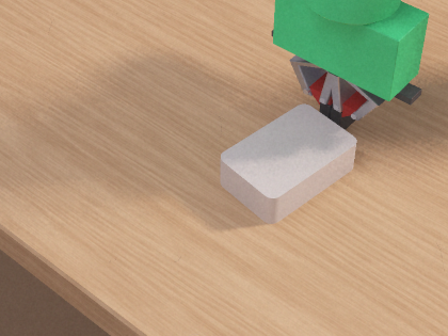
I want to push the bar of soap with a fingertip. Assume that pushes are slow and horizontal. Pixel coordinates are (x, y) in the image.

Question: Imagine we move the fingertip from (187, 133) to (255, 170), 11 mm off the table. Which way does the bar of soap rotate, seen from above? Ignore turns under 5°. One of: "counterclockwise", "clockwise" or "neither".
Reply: counterclockwise
